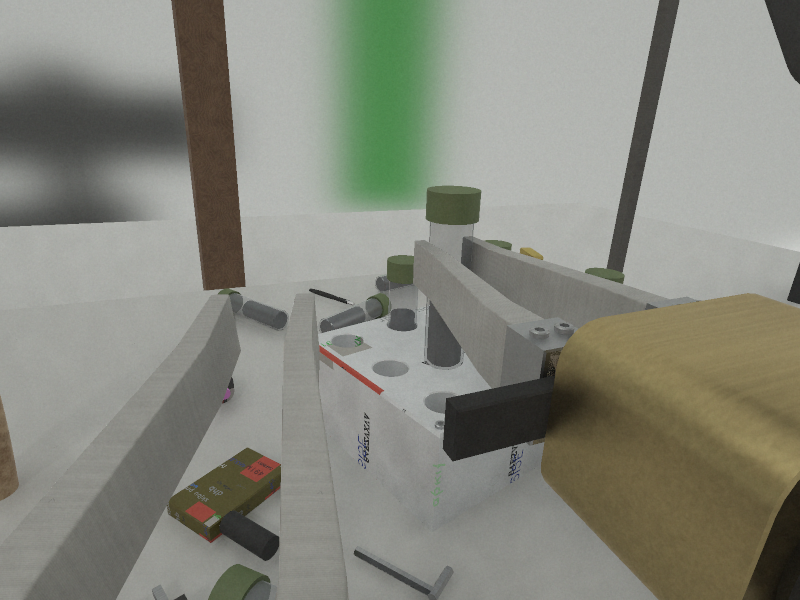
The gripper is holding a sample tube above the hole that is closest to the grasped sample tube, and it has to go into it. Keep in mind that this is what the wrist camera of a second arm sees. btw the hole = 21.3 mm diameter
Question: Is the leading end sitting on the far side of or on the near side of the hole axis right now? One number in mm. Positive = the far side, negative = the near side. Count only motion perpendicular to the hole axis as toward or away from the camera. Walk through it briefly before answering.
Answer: Leading end at (443, 361), hole at (444, 401)
Gap along the axis ≈ 22.2 mm
Pushed straight in, it lands at (440, 398)
Its miss has a component of 2.7 px to the far side
Scale that way ≈ 1.0 px/mm
Offset = 2.7 / 1.0 = 2.7 mm
Final answer: 2.7

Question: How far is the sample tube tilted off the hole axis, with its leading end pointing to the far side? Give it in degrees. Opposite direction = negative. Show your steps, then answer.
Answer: If it were straight, the sample tube would be seen about 63° from end-on
It's seen about 62° from end-on
Its back end leans 63 - 62 = 1° to the near side, so its leading end points to the far side
Final answer: 1

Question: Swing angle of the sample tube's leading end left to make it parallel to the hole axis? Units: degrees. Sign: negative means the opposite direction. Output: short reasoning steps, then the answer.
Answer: Leading end at (443, 361)
50 mm back along its center line: (449, 267)
If it were straight, that would be at (450, 267)
The difference has a component of 1.5 px left
At about 2.12 px/mm, that's 1.5 / 2.12 = 0.7 mm
Its back end leans asin(0.7 / 50) = 1° that way, so its leading end points right
Final answer: 1
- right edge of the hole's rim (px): (465, 403)
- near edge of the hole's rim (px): (443, 413)
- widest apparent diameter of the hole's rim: 41 px
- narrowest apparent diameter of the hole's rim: 21 px
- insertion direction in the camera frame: [-0.04, 0.93, 0.36]
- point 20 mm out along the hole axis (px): (447, 367)
